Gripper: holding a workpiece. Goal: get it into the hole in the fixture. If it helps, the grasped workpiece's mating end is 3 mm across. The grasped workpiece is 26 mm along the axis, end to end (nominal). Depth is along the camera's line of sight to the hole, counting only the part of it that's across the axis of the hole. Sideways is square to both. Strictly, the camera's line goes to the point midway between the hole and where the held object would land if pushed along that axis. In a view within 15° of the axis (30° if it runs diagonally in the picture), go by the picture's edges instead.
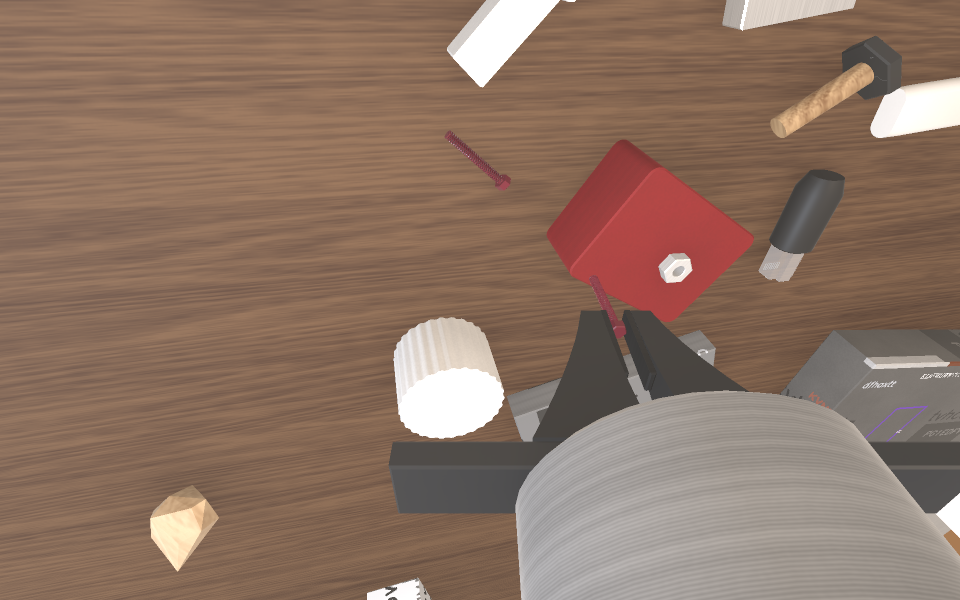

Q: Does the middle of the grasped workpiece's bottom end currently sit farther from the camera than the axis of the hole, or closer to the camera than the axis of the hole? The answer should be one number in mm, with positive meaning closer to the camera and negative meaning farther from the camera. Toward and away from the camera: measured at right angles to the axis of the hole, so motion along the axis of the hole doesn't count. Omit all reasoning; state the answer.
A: 24.2
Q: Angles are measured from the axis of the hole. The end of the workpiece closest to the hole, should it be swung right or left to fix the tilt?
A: It should be swung left.
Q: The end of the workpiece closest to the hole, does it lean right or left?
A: It leans right.
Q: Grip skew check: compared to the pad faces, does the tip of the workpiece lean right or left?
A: Left
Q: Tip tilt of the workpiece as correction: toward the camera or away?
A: As correction, the tip should be tilted 6° toward the camera.
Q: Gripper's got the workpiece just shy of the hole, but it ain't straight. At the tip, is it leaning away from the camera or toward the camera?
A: Away
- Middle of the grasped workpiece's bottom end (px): (593, 278)
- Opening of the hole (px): (678, 271)
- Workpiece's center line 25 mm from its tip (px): (616, 329)
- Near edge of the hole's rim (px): (676, 268)
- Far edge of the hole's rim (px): (681, 275)
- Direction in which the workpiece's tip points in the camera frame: [-0.07, -0.62, 0.78]
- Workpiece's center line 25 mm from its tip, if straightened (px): (628, 329)
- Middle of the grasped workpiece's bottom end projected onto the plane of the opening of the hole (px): (591, 275)
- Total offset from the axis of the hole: 33.0 mm
